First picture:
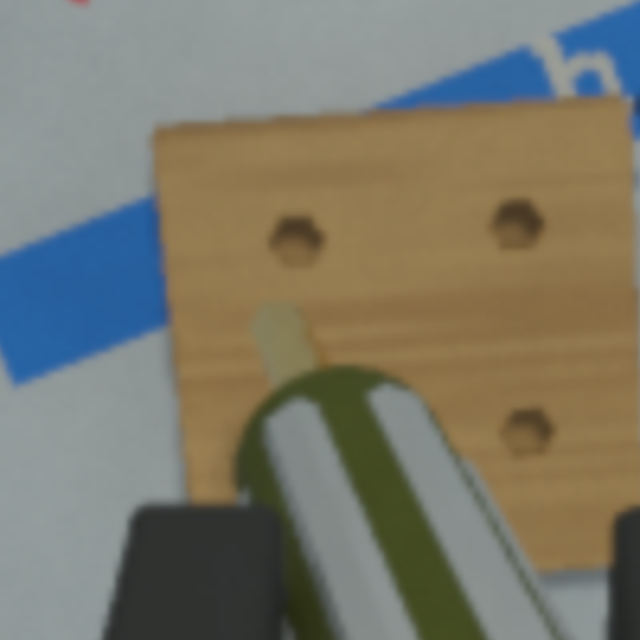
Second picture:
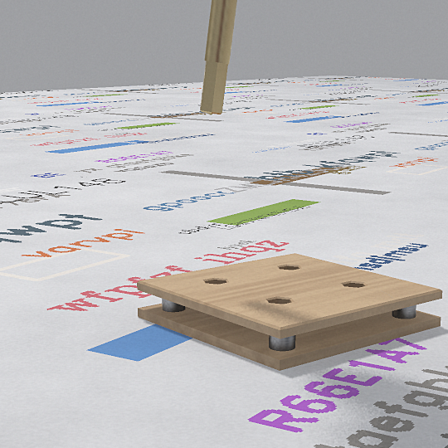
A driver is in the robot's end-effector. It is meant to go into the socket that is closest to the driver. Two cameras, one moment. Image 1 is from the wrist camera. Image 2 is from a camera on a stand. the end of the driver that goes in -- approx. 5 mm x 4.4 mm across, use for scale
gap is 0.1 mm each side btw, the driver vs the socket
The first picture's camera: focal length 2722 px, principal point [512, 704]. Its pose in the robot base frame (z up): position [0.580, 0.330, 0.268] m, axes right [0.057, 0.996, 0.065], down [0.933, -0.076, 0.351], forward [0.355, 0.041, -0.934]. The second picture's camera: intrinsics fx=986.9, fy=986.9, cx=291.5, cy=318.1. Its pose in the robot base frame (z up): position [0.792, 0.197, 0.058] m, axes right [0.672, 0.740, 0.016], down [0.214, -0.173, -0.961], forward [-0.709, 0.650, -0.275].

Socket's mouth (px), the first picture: [296, 241]
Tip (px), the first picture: [279, 324]
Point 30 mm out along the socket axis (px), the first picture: [293, 309]
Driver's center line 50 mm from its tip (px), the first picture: [363, 519]
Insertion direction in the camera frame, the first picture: [-0.07, -0.35, 0.93]
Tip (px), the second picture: [210, 113]
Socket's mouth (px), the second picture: [216, 281]
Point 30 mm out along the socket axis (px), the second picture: [215, 138]
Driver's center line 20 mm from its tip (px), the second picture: [223, 10]
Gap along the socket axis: 35.1 mm
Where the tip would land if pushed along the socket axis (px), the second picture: [211, 281]
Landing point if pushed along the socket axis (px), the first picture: [284, 243]

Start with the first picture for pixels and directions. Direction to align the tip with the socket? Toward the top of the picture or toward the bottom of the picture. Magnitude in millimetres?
Up, 0.1 mm

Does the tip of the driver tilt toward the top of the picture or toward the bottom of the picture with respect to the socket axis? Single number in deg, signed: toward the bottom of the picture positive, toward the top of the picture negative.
-3

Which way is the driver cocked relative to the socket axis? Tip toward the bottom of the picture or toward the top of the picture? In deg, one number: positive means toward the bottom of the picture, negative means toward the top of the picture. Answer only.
-3

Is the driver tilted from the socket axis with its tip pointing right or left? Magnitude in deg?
Left, 7°

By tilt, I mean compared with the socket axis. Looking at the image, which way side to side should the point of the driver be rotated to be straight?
Right

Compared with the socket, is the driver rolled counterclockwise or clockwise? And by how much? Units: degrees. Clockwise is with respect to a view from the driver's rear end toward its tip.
Clockwise, 4°

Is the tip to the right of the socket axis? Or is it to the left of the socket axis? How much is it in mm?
Left, 1.2 mm

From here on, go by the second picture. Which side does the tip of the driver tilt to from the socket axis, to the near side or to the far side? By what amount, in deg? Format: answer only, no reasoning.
Near side, 2°
